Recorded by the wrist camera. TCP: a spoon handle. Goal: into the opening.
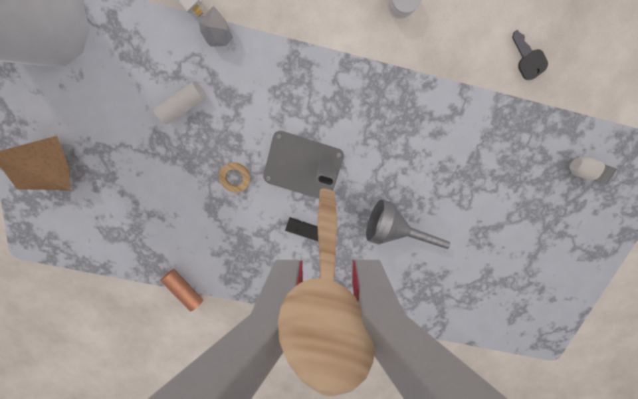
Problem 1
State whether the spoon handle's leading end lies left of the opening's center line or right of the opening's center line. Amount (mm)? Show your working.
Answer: Leading end at (327, 191), opening at (325, 180)
Gap along the axis ≈ 28.6 mm
Pushed straight in, it lands at (327, 180)
Its miss has a component of 2.0 px right
Scale that way ≈ 1.27 px/mm
Offset = 2.0 / 1.27 = 1.6 mm
So: Right, 1.6 mm

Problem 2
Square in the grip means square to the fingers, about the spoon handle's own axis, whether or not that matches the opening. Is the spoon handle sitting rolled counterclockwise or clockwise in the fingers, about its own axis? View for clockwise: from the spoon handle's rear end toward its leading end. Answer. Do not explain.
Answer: Clockwise
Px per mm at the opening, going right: 1.3
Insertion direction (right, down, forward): [0.01, -0.34, 0.94]
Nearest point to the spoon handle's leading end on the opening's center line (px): (325, 191)
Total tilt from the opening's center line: 0°
